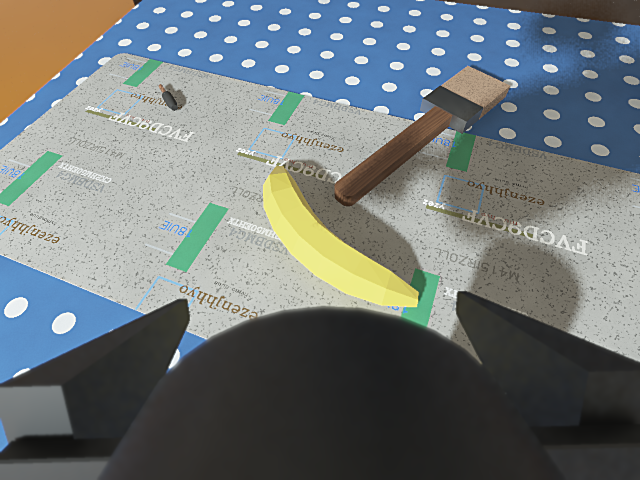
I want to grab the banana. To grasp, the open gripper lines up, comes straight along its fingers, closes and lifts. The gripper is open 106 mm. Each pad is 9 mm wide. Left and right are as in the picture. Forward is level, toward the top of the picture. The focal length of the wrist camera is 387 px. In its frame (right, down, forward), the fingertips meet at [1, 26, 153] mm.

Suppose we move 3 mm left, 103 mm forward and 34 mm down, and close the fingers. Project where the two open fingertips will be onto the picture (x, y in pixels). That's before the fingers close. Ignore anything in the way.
[231, 176] and [403, 171]

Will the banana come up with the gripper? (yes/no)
no
